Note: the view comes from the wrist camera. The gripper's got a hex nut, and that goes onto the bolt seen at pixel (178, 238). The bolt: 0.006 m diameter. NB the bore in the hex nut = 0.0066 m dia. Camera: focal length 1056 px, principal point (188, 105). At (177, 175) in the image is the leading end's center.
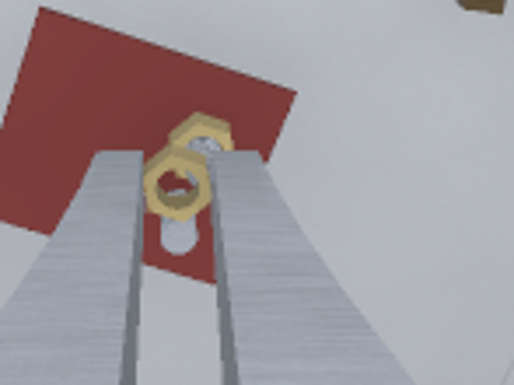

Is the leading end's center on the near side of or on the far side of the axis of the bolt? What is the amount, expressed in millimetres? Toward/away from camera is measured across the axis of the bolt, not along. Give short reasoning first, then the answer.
Leading end at (177, 175), bolt at (178, 238)
Gap along the axis ≈ 0.4 mm
Pushed straight on, it lands at (177, 174)
Its miss has a component of 63.9 px to the near side
Scale that way ≈ 5.76 px/mm
Offset = 63.9 / 5.76 = 11.1 mm
Answer: near side, 11.1 mm
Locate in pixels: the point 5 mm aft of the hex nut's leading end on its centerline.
(177, 188)
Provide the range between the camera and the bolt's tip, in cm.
16.7 cm
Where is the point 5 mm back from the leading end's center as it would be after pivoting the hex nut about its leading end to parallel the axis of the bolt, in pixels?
(178, 190)
